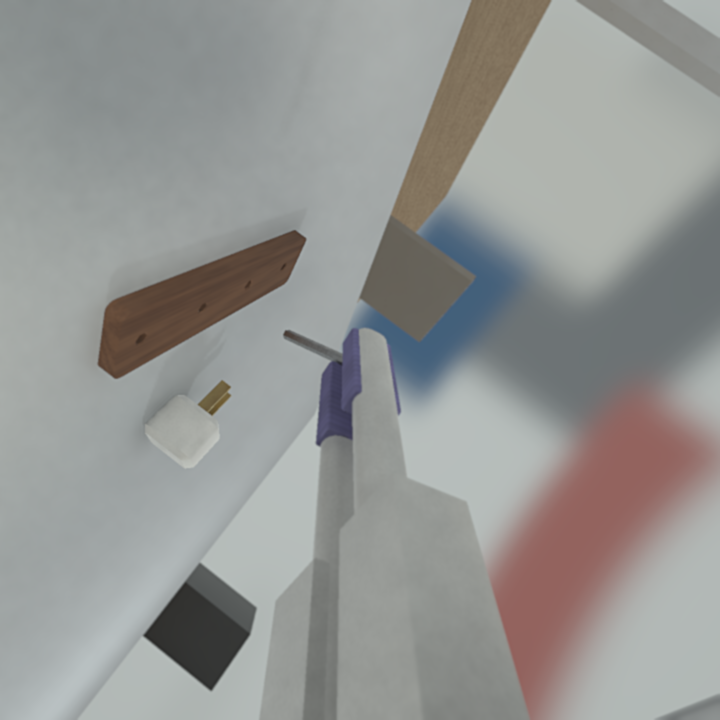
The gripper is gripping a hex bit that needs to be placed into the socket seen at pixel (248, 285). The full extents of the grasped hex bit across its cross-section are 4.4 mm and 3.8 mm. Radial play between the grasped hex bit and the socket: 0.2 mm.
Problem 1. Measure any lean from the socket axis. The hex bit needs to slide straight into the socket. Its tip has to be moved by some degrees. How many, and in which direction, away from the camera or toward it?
30 degrees, toward the camera.
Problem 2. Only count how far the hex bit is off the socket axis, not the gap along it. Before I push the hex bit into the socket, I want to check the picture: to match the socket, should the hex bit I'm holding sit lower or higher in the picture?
higher
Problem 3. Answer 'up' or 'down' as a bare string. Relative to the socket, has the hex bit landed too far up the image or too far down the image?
down
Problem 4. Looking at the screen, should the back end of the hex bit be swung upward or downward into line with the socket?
downward
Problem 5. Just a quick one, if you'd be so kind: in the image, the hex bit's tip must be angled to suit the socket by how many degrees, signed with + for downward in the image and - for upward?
-10°
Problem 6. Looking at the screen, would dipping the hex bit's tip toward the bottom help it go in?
No
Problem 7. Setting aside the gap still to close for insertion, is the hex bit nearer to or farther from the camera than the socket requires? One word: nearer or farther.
nearer
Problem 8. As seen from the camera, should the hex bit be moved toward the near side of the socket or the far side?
far
